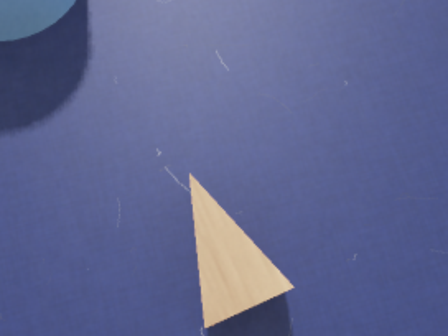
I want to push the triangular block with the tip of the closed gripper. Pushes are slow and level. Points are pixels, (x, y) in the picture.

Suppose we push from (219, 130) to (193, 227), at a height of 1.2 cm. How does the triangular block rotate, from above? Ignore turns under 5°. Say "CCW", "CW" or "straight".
CCW
